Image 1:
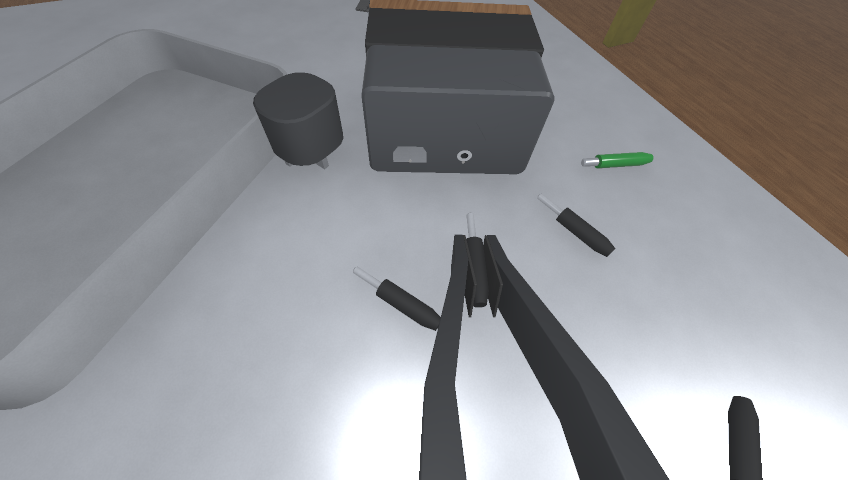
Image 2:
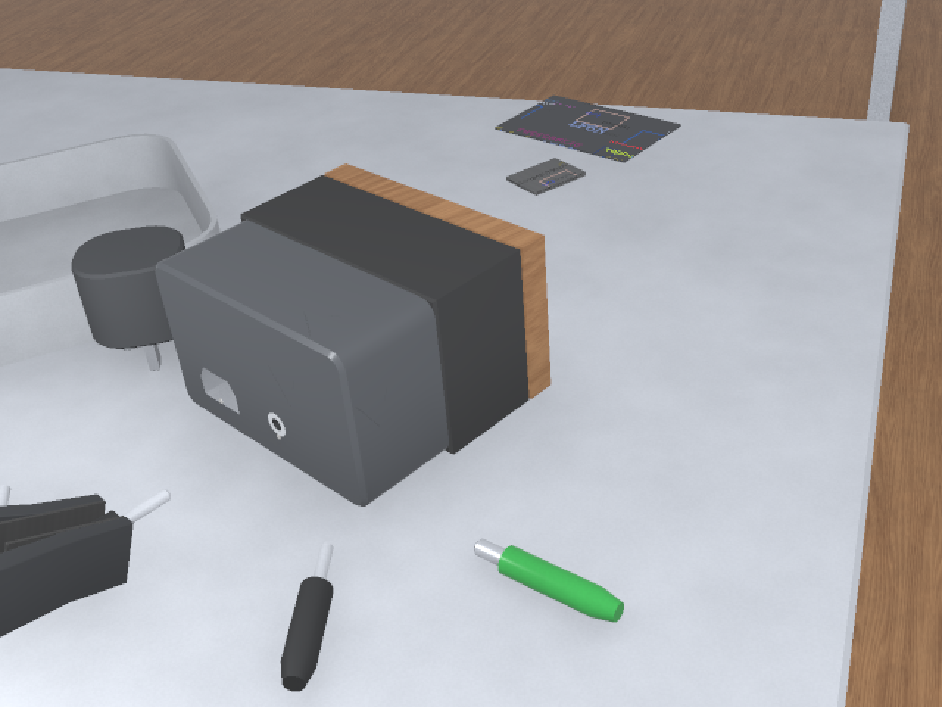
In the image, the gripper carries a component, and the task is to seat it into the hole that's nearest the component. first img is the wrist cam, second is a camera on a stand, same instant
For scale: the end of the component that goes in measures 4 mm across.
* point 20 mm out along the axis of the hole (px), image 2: (229, 454)
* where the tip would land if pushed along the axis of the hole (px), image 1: (463, 156)
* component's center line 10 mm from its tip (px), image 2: (141, 510)
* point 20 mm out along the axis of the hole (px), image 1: (467, 180)
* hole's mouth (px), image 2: (276, 424)
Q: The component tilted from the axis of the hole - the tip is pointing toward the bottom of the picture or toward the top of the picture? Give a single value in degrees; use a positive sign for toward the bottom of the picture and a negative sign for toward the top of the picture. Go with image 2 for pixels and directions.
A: 0
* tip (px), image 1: (469, 214)
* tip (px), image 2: (168, 493)
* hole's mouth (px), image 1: (464, 155)
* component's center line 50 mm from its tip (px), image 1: (479, 299)
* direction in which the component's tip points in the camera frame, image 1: [-0.02, -0.85, 0.53]
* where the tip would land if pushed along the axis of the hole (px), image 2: (276, 426)
